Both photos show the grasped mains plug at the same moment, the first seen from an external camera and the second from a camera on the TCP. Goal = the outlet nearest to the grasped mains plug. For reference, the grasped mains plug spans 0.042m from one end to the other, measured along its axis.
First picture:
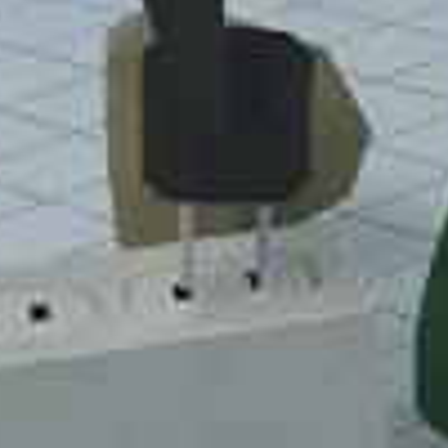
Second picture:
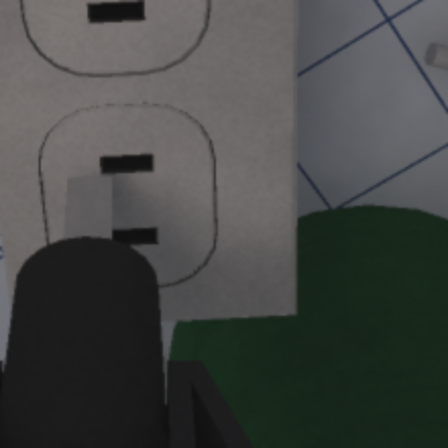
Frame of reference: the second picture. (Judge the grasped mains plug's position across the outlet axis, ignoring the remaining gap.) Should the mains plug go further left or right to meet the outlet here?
right

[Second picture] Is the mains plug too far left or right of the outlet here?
left

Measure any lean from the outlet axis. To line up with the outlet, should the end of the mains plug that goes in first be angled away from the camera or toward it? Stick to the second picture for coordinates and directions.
away

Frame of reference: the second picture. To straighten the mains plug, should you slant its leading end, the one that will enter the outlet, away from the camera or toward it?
away

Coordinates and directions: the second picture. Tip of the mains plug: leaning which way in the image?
Left

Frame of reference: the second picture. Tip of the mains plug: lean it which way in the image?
Right

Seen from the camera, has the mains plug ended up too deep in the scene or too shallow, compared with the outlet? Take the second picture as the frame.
Too deep

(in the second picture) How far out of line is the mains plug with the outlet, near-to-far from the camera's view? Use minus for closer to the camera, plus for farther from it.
+0.8 mm

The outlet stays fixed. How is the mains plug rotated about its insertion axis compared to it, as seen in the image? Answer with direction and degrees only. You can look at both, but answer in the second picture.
clockwise 3 degrees

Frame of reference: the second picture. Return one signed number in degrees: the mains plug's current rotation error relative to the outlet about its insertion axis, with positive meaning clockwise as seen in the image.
3
